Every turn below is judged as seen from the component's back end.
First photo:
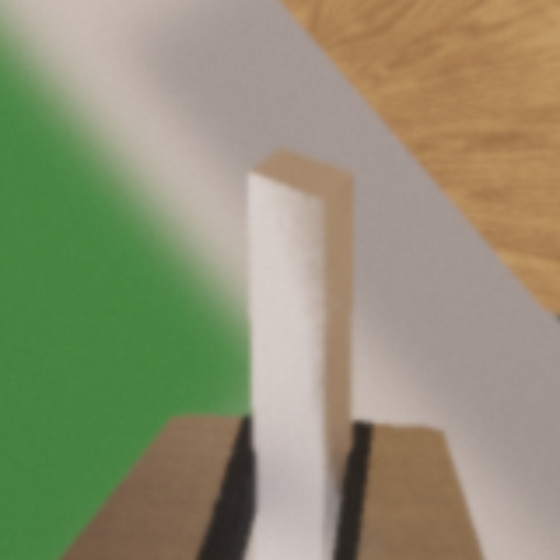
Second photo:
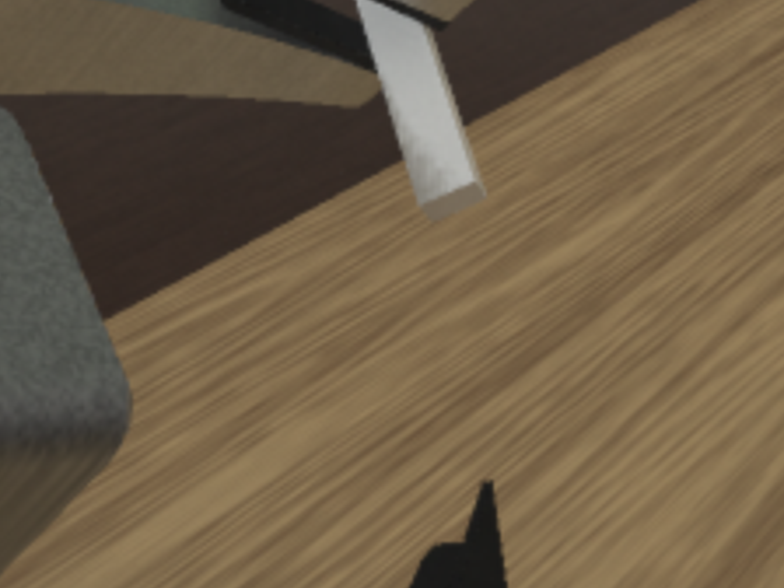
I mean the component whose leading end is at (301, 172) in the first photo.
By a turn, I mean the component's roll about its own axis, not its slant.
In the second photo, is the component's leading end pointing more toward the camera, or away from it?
Toward

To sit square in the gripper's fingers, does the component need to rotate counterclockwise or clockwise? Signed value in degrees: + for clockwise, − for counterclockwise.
26

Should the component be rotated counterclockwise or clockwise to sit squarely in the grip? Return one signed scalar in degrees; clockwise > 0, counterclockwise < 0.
26
